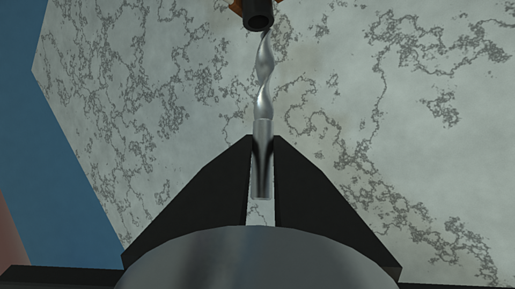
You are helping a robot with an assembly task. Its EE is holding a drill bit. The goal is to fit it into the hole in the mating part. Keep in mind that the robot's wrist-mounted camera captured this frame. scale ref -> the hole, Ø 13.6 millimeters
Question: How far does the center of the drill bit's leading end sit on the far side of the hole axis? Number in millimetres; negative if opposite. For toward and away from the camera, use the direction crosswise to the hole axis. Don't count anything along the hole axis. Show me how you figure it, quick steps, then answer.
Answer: Leading end at (266, 33), hole at (258, 22)
Gap along the axis ≈ 4.7 mm
Pushed straight in, it lands at (265, 27)
Its miss has a component of 5.7 px to the far side
Scale that way ≈ 0.98 px/mm
Offset = 5.7 / 0.98 = 5.8 mm
So: 5.8
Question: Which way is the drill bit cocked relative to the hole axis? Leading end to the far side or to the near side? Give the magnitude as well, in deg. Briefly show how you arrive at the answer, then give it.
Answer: If it were straight, the drill bit would be seen about 55° from end-on
It's seen about 58° from end-on
Its tail end leans 58 - 55 = 3° to the far side, so its leading end points to the near side
So: 3° to the near side
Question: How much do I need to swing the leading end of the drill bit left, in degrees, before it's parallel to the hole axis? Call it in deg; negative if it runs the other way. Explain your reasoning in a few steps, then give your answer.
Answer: Leading end at (266, 33)
50 mm back along its center line: (263, 106)
If it were straight, that would be at (273, 105)
The difference has a component of 9.3 px left
At about 1.63 px/mm, that's 9.3 / 1.63 = 5.7 mm
Its tail end leans asin(5.7 / 50) = 7° that way, so its leading end points right
So: 7
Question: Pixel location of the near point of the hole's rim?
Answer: (257, 15)
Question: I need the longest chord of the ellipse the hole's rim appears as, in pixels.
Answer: 21
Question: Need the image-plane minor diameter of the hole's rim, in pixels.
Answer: 14
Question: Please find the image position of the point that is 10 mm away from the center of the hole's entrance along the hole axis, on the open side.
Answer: (259, 36)
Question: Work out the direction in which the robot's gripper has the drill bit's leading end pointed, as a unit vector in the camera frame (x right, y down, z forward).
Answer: [0.04, -0.98, 0.18]
